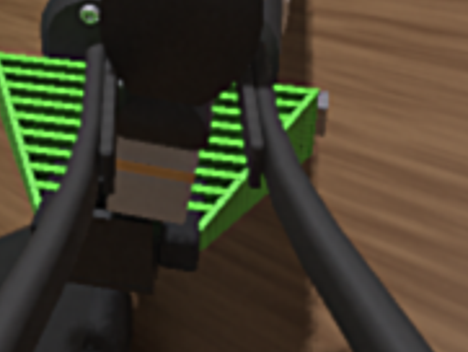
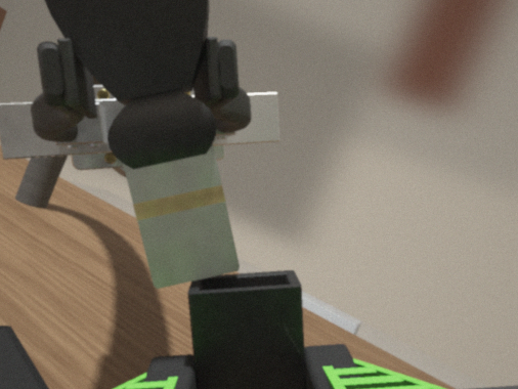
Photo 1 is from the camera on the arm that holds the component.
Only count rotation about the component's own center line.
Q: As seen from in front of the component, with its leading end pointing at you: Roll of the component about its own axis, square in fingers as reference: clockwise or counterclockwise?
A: counterclockwise
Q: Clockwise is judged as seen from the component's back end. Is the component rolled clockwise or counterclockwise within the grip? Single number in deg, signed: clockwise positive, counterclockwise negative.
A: 9
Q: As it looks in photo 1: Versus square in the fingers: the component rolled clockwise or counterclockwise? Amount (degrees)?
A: clockwise, 9 degrees
